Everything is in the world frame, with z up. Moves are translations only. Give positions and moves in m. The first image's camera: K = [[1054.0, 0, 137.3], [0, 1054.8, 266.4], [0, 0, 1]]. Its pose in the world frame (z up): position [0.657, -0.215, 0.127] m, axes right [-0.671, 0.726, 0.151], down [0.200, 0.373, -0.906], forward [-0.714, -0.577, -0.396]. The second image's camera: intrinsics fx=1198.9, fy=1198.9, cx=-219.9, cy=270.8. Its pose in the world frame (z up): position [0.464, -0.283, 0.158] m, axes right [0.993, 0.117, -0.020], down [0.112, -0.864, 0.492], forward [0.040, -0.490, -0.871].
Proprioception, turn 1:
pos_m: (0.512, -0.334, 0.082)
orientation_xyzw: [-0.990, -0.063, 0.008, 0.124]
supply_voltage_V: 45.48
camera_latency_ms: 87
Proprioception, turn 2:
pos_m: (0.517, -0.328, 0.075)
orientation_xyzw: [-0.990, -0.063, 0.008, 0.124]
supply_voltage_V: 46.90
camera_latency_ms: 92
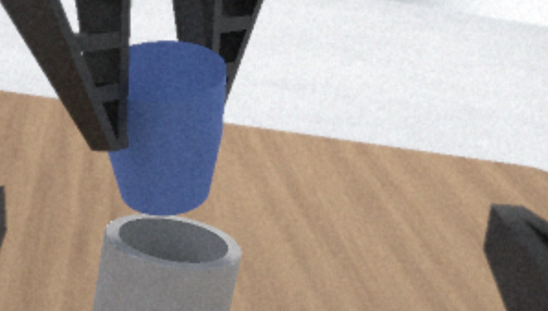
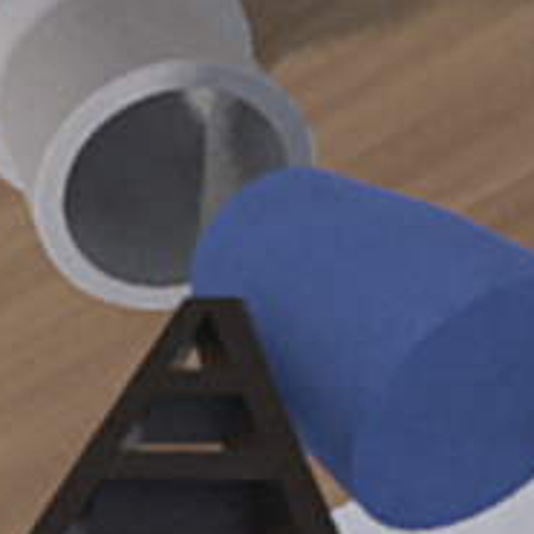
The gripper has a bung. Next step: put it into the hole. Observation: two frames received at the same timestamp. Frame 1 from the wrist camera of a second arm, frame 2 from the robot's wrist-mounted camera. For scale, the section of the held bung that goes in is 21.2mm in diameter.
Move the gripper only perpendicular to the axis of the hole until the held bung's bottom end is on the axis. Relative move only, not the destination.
(-0.006, 0.000, 0.000)
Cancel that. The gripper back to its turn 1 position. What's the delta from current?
(-0.005, -0.006, 0.007)
